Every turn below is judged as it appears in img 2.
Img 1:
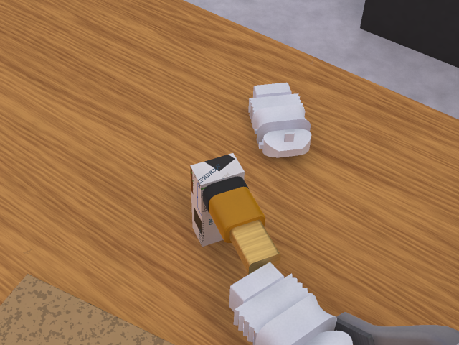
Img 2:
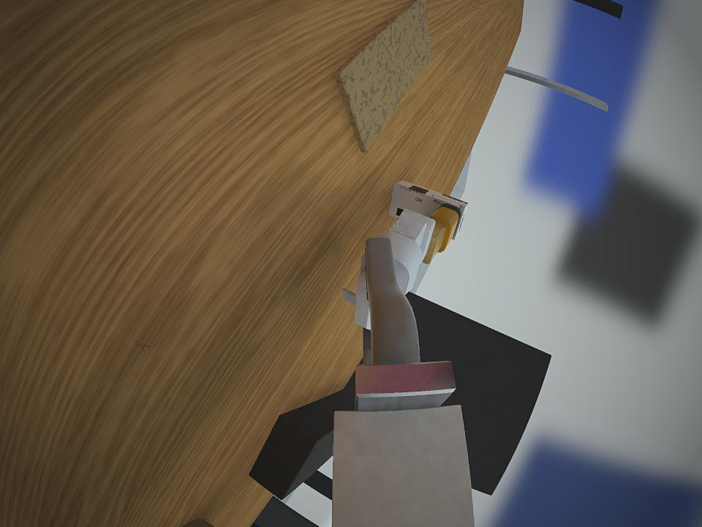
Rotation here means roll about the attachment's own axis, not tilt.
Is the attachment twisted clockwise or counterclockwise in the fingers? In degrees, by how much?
clockwise, 2°

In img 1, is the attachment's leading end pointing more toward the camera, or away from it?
away
